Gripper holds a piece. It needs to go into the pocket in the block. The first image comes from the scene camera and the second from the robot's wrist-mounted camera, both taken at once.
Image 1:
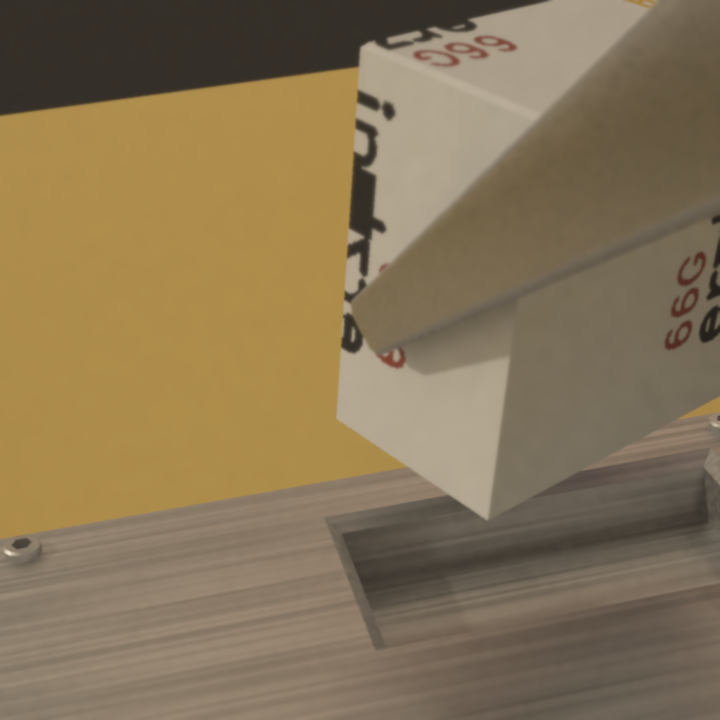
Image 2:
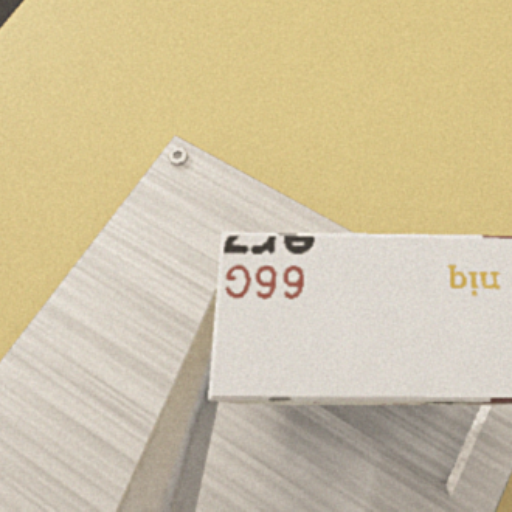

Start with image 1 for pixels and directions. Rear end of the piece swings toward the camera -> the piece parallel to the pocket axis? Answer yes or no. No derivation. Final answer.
no
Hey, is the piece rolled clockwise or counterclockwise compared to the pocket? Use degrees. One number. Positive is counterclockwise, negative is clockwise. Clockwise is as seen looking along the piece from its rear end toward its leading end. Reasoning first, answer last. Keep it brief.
Across its leading end, its midline runs from [487, 360] to [630, 443]
Matched to the pocket, that would run from [525, 352] to [589, 454]
So it's rolled about 29° counterclockwise
=> 29
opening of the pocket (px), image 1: [559, 539]
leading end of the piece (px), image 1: [555, 400]
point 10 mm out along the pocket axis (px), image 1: [558, 478]
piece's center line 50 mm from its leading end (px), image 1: [612, 38]
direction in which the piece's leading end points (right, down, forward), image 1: [-0.06, 0.86, 0.51]
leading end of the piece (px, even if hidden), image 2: [367, 339]
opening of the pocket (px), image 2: [369, 361]
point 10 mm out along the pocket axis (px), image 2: [369, 352]
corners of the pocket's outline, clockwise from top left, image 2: [302, 255], [499, 366], [446, 483], [240, 355]
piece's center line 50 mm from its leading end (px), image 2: [379, 314]
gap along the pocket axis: 22.4 mm
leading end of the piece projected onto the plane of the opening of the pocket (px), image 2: [367, 361]
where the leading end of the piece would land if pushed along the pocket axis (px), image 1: [557, 540]
